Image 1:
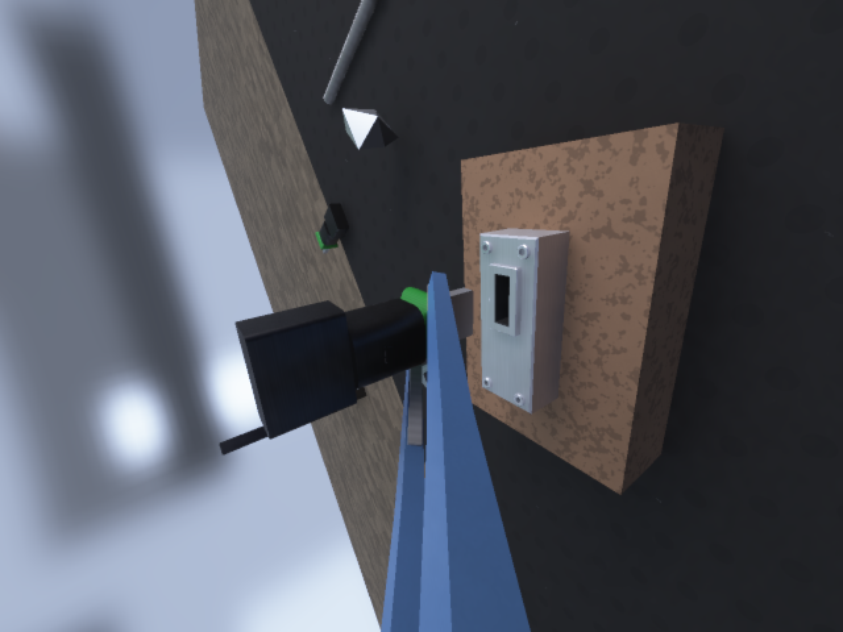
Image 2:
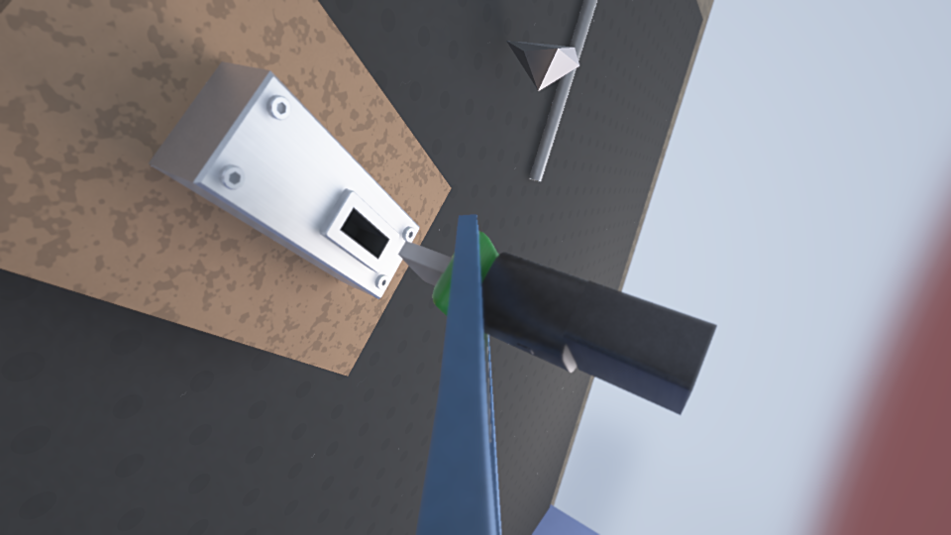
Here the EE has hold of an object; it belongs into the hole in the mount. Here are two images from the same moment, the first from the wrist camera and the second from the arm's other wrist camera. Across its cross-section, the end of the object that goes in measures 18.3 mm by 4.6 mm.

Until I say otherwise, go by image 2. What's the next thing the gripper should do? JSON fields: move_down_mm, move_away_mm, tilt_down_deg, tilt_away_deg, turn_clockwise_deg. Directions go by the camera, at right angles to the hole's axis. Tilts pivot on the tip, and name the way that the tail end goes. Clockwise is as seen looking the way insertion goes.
{"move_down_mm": -2.1, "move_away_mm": -0.4, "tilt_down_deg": 0, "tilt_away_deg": 0, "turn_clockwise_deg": -3}
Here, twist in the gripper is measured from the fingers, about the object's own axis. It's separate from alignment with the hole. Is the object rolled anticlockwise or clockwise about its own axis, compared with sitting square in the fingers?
anticlockwise
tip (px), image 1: (469, 311)
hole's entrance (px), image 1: (501, 300)
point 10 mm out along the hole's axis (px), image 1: (484, 306)
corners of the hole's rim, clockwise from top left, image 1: (495, 274), (508, 277), (508, 325), (495, 321)
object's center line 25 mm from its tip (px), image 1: (415, 328)
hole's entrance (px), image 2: (366, 234)
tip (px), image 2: (414, 261)
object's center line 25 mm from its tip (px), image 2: (487, 290)
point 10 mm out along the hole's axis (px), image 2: (390, 244)
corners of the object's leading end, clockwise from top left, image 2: (405, 240), (430, 268), (423, 280), (397, 254)
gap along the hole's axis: 20.1 mm
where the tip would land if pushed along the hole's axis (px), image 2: (364, 241)
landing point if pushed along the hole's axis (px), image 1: (505, 299)
